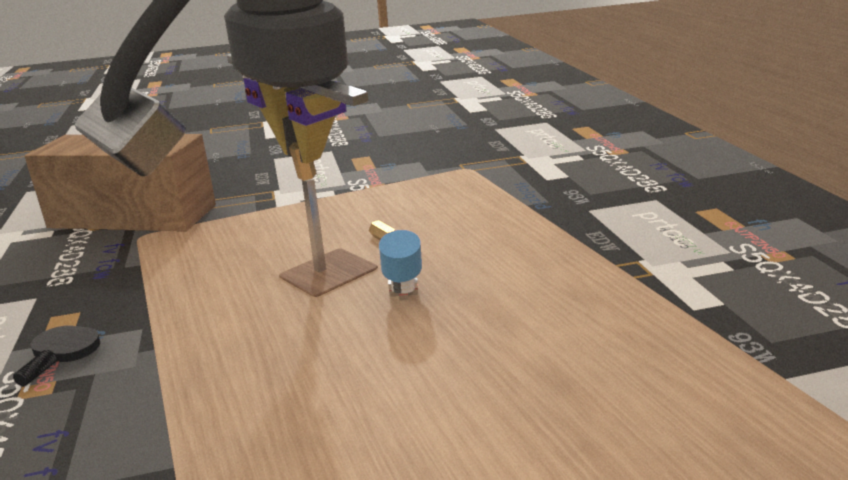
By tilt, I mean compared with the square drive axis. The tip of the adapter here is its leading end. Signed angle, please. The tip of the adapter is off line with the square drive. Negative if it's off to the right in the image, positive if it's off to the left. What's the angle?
-7°
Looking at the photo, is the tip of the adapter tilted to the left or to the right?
To the right.
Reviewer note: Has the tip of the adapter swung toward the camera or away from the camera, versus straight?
The tip has swung 9° away from the camera.
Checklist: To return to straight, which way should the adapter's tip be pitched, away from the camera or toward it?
The tip should be pitched 9° toward the camera.
